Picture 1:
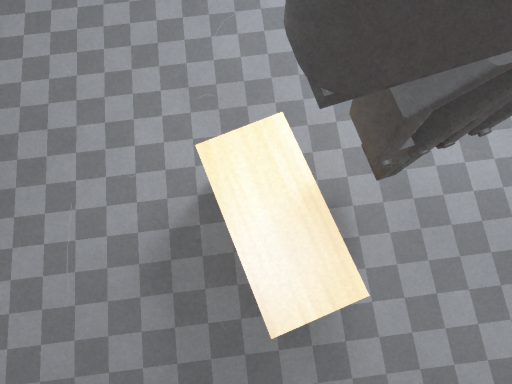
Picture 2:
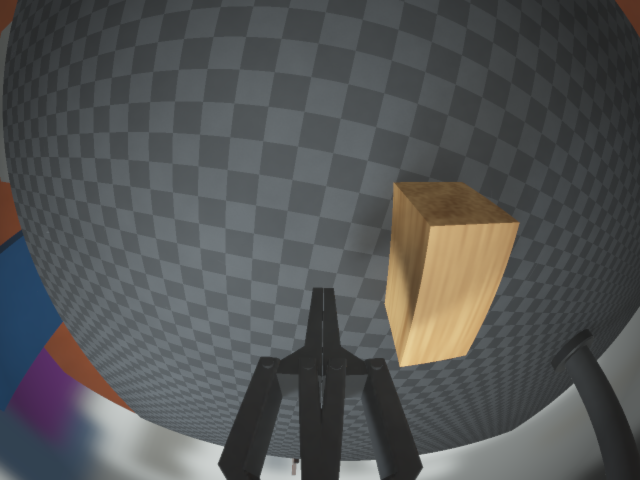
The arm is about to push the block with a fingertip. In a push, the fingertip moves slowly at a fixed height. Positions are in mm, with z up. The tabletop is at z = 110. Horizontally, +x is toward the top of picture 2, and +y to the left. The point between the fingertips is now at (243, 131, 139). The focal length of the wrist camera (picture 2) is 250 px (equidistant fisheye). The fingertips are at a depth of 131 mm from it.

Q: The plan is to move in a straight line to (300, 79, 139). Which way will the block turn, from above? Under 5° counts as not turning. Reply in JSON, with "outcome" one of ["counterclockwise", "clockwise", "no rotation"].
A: {"outcome": "clockwise"}
